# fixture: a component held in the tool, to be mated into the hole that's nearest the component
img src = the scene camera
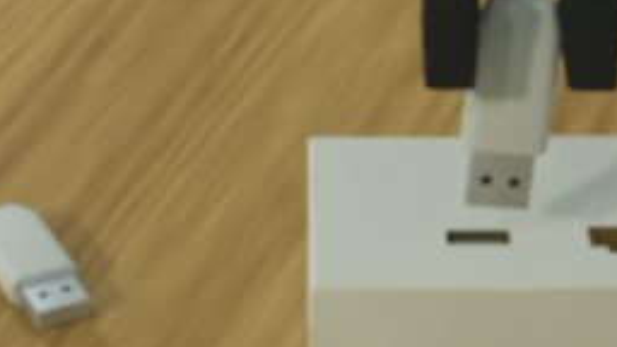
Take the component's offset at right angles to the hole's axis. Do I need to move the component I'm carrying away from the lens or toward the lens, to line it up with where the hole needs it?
I need to move it away from the lens.
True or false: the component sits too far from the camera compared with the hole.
False
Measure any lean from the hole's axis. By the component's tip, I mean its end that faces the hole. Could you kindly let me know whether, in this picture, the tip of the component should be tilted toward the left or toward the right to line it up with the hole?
The tip should be tilted toward the right.
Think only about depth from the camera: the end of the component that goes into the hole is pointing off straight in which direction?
Toward the camera
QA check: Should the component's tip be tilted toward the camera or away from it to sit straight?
The tip should be tilted 6° away from the camera.
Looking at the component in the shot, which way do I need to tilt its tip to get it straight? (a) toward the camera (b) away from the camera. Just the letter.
b
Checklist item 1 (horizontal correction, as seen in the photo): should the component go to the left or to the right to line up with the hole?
Left
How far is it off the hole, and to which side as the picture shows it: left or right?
3 mm to the right
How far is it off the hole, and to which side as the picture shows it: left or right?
3 mm to the right
